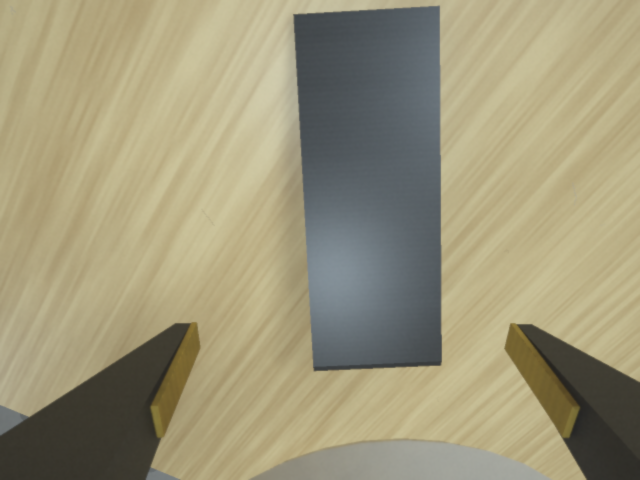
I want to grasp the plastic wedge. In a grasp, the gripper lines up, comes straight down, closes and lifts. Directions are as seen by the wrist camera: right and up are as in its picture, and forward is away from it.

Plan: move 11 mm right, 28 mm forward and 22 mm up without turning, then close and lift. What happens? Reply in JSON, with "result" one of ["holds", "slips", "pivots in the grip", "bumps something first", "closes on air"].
{"result": "holds"}

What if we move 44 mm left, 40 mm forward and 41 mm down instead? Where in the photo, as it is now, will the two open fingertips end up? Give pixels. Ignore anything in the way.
(110, 421) and (334, 421)

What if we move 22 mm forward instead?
(220, 318) and (474, 319)
